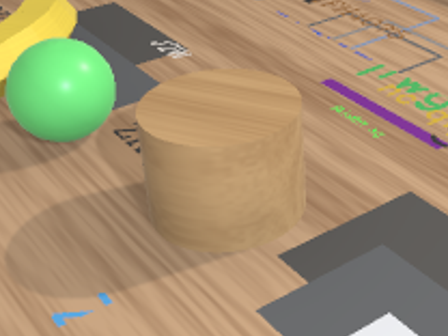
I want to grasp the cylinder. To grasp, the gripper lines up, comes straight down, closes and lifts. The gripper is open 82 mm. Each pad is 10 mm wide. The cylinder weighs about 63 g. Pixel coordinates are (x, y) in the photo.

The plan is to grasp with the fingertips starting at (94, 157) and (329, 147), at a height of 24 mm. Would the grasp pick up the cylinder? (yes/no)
yes
